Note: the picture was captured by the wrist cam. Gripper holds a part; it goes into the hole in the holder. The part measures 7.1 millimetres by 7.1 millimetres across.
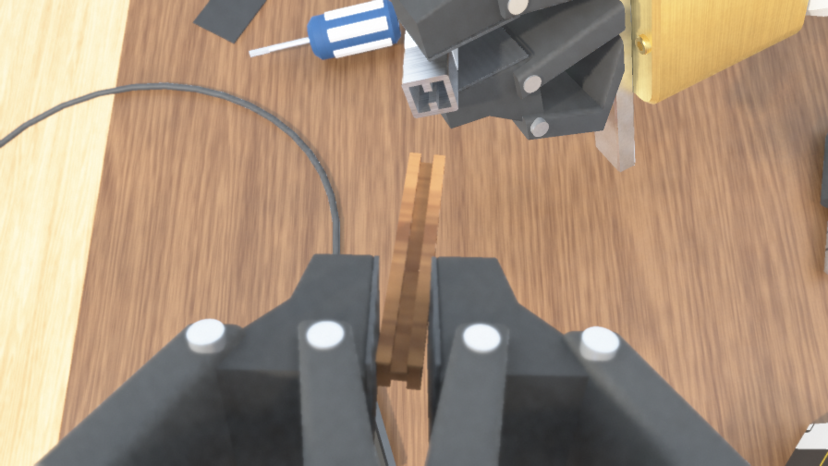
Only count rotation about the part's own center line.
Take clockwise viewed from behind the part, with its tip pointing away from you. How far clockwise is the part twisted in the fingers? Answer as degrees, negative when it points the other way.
0
